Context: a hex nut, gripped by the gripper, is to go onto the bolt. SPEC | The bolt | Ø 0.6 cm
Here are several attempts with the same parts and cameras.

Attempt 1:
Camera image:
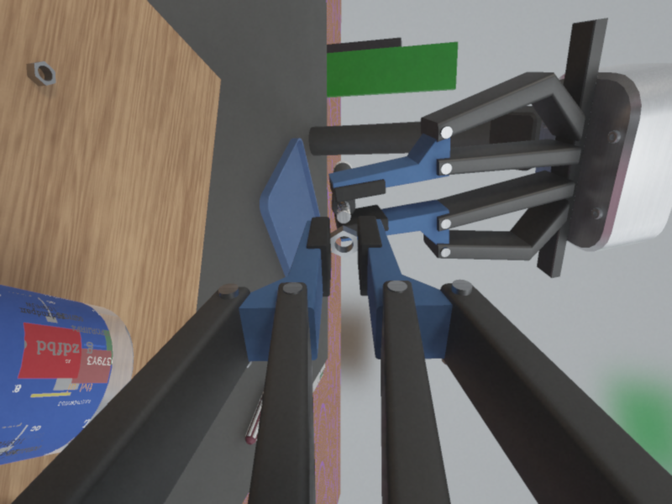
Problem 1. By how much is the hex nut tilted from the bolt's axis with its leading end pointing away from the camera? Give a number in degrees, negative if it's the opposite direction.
0.0

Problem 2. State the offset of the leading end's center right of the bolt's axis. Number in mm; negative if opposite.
0.0
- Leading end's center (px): (344, 238)
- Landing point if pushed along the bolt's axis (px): (343, 217)

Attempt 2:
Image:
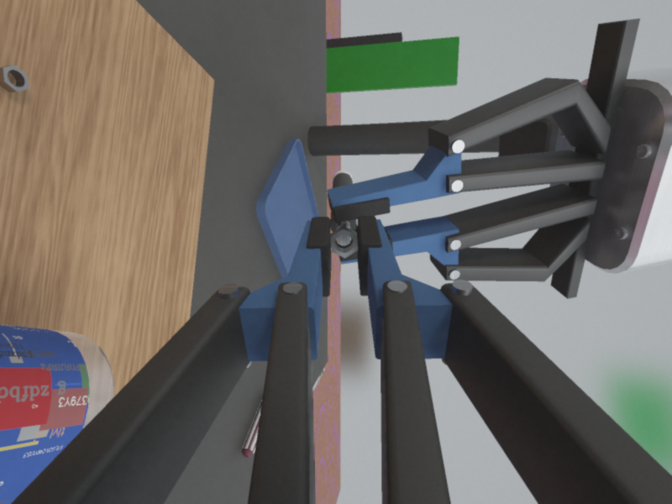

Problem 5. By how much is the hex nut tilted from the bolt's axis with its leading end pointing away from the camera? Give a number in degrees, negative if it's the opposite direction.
9.3

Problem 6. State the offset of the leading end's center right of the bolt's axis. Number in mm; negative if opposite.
0.2
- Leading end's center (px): (344, 239)
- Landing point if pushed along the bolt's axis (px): (343, 235)

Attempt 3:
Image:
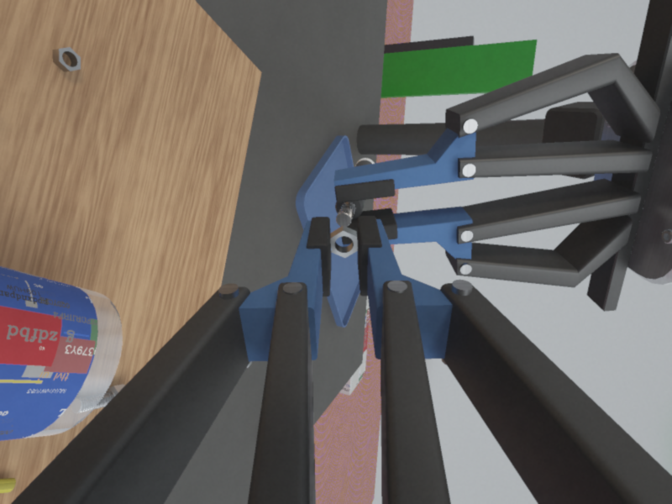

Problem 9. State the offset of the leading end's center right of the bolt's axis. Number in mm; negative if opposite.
2.8
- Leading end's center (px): (344, 238)
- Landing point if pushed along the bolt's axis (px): (345, 234)

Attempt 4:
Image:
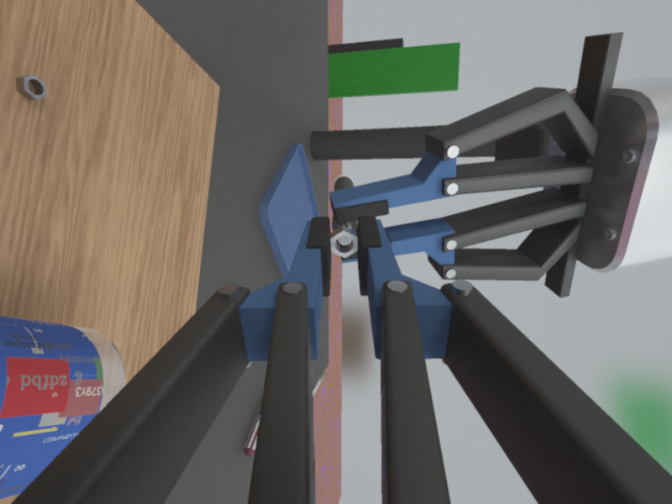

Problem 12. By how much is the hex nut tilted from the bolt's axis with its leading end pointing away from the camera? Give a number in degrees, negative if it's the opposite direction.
0.3

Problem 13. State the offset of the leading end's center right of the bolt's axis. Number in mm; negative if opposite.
-0.4
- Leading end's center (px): (343, 238)
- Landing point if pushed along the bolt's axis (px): (343, 227)

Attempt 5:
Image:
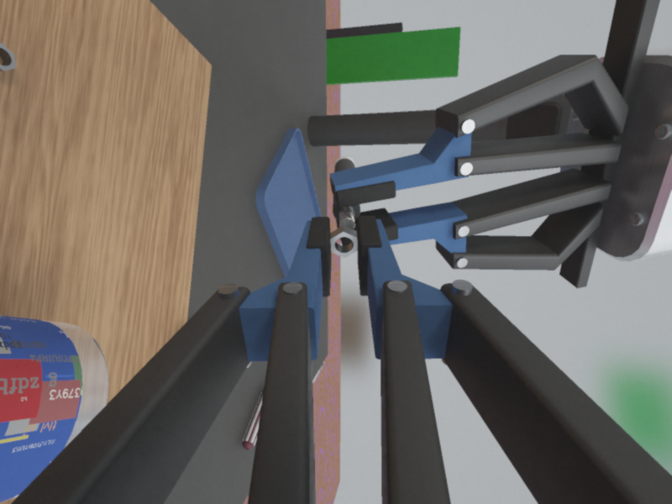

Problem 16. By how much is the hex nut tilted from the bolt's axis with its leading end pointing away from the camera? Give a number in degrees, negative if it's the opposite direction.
-2.7

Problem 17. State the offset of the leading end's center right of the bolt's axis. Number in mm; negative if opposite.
-1.3
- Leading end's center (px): (344, 238)
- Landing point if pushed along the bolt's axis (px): (344, 237)

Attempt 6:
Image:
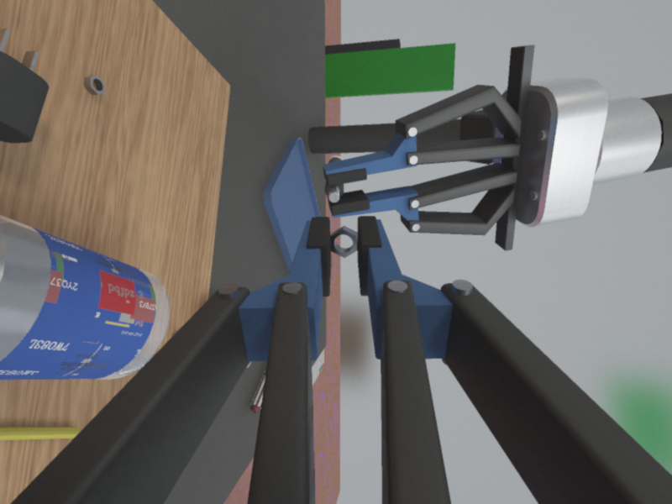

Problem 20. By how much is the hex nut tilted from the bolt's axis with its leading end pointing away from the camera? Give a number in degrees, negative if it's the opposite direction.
8.2

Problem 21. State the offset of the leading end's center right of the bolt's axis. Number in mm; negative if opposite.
5.2
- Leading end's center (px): (345, 239)
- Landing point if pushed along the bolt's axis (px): (343, 185)

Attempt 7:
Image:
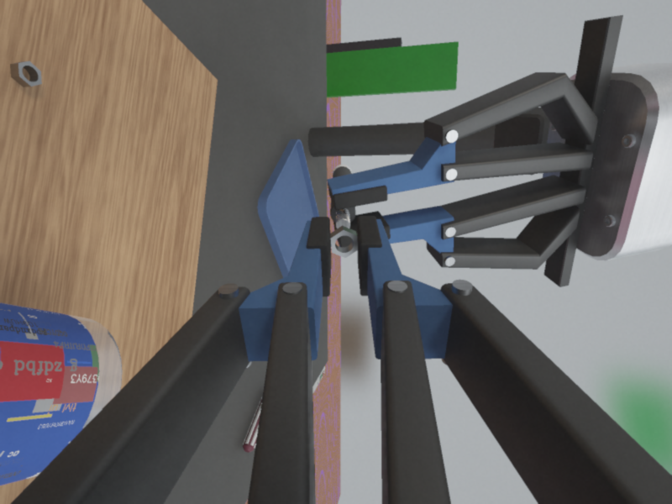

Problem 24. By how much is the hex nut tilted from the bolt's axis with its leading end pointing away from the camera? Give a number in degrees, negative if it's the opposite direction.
3.9

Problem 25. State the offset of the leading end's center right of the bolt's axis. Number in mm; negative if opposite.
0.0
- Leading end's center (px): (343, 239)
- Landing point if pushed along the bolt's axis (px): (343, 226)

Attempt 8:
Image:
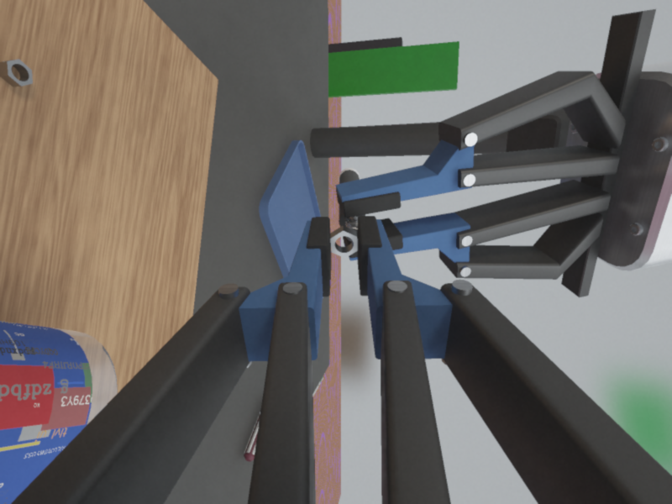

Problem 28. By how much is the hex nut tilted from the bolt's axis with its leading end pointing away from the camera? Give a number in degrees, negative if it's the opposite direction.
0.0

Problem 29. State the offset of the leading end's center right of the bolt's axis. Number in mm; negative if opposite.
-3.6
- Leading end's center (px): (343, 238)
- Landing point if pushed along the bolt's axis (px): (343, 236)
